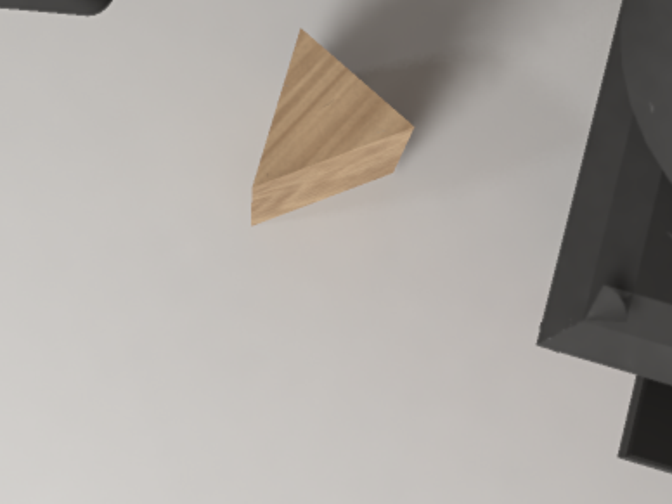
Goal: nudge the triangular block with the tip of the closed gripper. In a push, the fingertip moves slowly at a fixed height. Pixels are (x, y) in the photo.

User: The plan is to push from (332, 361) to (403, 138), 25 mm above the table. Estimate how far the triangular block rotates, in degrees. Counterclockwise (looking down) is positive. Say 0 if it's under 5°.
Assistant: 40
